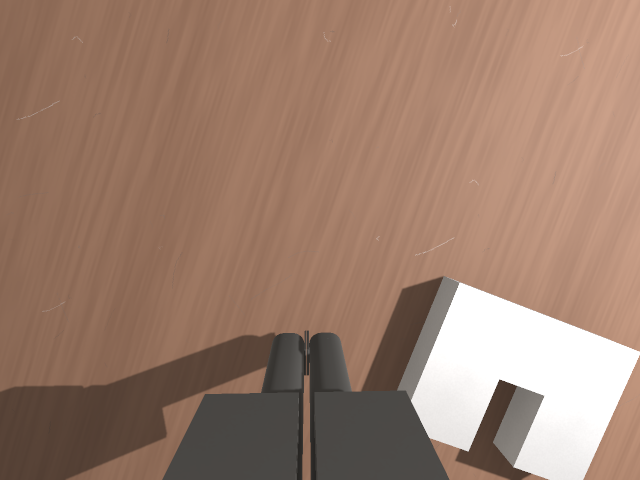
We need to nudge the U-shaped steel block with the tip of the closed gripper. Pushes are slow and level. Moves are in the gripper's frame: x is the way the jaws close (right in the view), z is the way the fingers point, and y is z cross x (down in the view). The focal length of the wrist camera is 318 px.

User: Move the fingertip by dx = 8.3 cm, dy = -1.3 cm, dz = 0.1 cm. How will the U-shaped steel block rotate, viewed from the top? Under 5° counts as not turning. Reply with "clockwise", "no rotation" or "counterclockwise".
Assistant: clockwise
